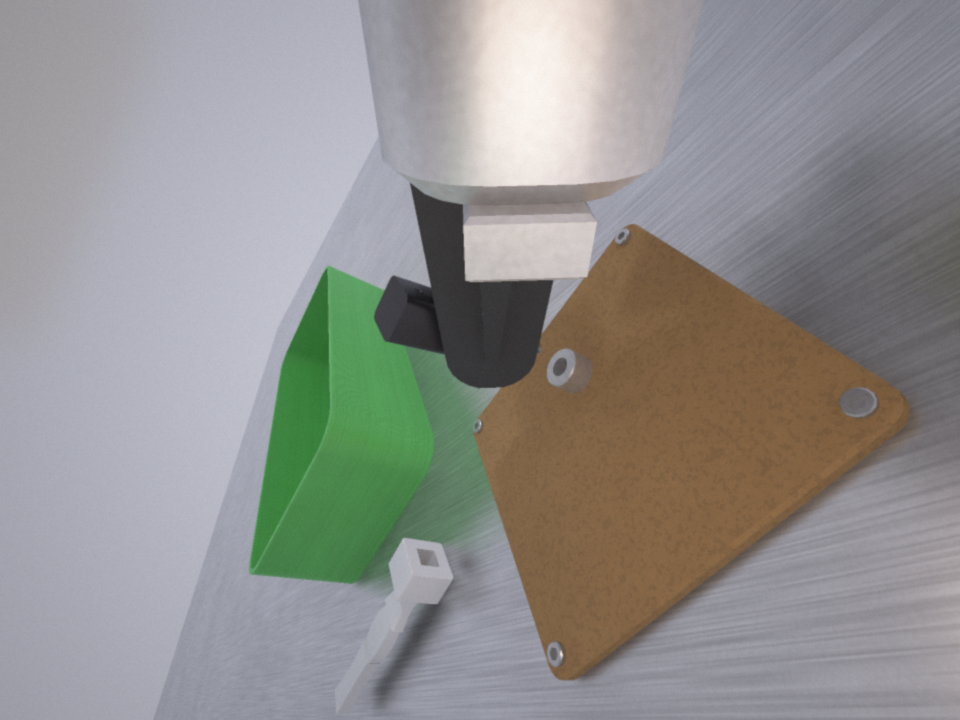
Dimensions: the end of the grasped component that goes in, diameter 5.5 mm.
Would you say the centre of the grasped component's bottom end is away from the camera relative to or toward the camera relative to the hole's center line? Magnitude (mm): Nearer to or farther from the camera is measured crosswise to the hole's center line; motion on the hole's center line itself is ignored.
3.2 mm away
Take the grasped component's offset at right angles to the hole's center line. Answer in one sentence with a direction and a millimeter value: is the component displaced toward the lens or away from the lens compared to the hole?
It is displaced 3.2 mm away from the lens.
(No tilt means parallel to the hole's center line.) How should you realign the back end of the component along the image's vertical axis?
Tilt it up
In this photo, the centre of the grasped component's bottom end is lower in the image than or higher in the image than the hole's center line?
higher
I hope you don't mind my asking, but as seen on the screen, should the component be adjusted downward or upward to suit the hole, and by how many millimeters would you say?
Downward, 2.2 mm
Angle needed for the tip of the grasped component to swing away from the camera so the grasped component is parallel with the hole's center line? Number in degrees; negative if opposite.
-9
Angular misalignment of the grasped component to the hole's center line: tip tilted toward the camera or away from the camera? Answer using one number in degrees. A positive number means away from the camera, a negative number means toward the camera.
+9
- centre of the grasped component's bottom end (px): (536, 348)
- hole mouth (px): (559, 366)
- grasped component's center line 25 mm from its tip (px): (473, 331)
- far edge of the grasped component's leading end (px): (532, 346)
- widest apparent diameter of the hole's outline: 20 px
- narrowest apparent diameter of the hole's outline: 13 px
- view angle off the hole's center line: 51 degrees
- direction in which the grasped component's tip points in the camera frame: [0.78, 0.18, 0.60]
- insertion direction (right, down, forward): [0.81, 0.33, 0.48]
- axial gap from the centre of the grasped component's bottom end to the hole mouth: 8.7 mm
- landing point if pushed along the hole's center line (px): (557, 357)
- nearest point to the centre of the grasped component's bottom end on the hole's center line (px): (539, 357)
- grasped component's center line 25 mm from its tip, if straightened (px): (470, 318)
